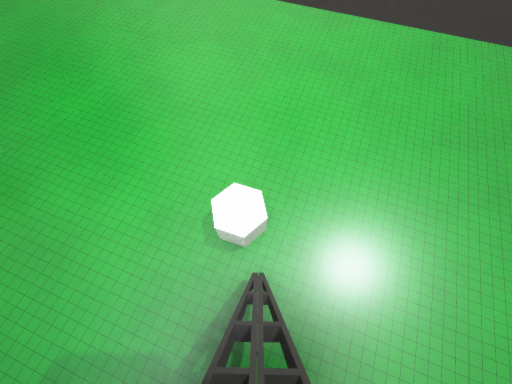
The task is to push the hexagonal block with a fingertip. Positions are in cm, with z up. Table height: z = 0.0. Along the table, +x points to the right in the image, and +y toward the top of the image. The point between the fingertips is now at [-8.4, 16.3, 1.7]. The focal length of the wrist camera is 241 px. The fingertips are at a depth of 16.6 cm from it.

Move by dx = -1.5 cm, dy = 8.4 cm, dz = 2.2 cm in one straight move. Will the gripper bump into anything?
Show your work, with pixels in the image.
Path of the gripper's tip: [258, 275] to [237, 156]
Height above the table: 1.7 cm to 3.9 cm
After 2.5 cm, a finger hits the hexagonal block at [246, 236].
Answer: Yes
